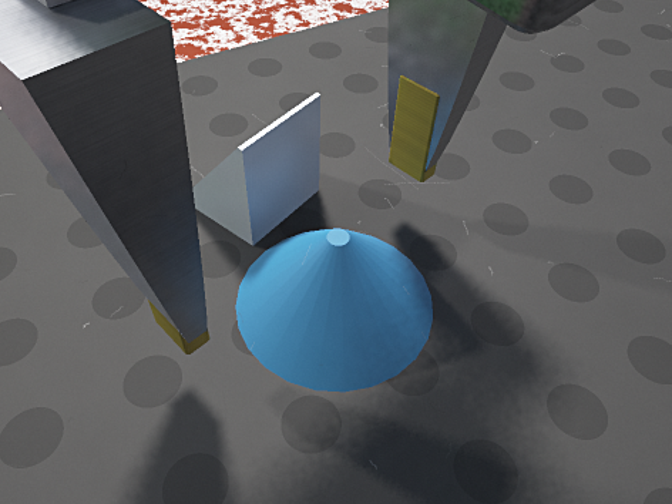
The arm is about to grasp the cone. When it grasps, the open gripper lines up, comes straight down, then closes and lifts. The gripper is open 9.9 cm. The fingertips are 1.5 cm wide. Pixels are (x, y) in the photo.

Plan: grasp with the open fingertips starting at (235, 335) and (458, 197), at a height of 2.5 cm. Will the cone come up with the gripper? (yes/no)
no
